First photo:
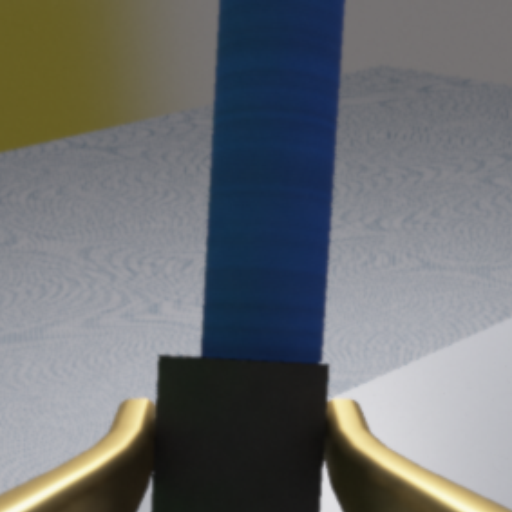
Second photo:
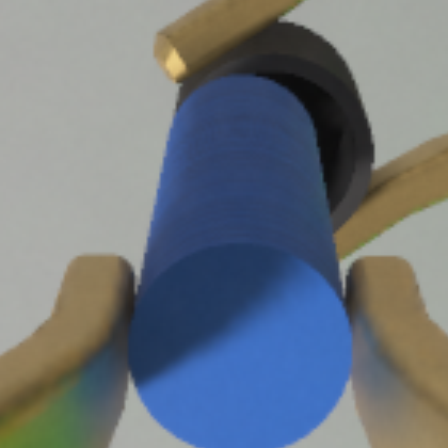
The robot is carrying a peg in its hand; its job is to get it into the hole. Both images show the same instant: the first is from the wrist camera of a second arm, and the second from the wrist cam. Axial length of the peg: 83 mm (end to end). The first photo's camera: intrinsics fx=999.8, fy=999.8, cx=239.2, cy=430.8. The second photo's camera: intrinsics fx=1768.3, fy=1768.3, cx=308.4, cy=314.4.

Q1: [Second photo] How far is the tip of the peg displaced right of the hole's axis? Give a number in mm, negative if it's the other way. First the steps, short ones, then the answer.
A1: Tip at (242, 149), hole at (271, 155)
Gap along the axis ≈ 0.1 mm
Pushed straight in, it lands at (242, 148)
Its miss has a component of 29.2 px left
Scale that way ≈ 7.5 px/mm
Offset = 29.2 / 7.5 = 3.9 mm
So: -3.9
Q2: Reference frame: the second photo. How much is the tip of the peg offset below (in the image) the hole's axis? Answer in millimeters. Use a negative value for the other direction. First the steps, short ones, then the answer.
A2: Tip at (242, 149), hole at (271, 155)
Gap along the axis ≈ 0.1 mm
Pushed straight in, it lands at (242, 148)
Its miss has a component of 7.3 px up in the image
Scale that way ≈ 7.35 px/mm
Offset = 7.3 / 7.35 = 1.0 mm
So: -1.0
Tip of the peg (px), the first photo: (261, 359)
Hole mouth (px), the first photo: (243, 359)
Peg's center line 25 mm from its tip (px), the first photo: (270, 204)
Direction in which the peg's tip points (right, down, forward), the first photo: [-0.06, 1.00, 0.08]
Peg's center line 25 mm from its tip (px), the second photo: (241, 193)
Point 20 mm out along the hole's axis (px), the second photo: (274, 191)
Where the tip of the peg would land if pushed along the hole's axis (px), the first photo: (261, 360)
